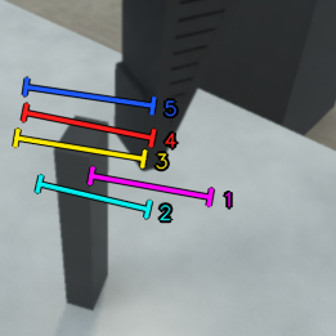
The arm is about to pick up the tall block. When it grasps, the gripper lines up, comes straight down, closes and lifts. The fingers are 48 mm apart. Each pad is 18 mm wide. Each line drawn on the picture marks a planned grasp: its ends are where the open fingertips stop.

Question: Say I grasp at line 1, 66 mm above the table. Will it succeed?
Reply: No
